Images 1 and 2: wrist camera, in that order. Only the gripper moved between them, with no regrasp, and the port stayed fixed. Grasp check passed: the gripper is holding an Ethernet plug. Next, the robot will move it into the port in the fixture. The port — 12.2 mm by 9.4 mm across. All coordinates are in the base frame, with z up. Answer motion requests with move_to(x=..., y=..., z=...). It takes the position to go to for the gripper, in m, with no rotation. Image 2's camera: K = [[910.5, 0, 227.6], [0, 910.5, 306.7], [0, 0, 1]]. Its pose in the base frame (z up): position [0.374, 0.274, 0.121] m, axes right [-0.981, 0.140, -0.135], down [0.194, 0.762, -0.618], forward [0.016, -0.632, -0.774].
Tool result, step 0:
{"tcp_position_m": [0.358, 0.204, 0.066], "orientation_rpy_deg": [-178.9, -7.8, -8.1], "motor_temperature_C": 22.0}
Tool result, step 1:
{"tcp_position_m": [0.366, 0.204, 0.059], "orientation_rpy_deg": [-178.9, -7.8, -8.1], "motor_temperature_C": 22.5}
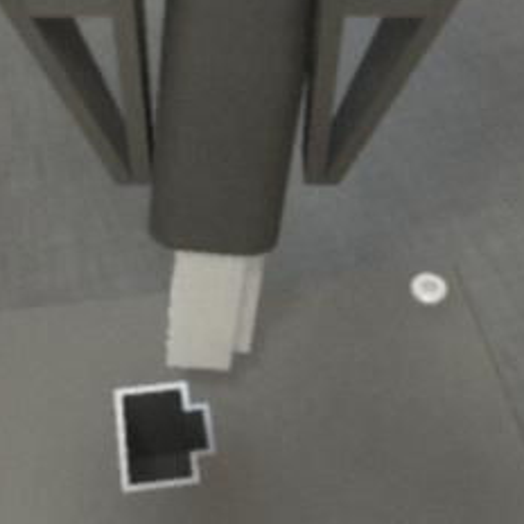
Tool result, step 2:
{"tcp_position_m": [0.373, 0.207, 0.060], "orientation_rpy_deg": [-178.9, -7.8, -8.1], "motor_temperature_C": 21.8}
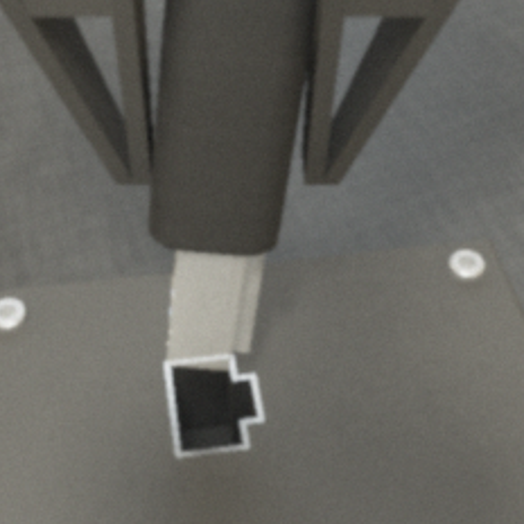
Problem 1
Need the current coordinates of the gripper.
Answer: [0.373, 0.207, 0.060]
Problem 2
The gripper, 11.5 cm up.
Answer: move_to(x=0.373, y=0.207, z=0.175)
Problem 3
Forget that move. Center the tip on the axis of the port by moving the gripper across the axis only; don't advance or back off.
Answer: move_to(x=0.373, y=0.210, z=0.060)
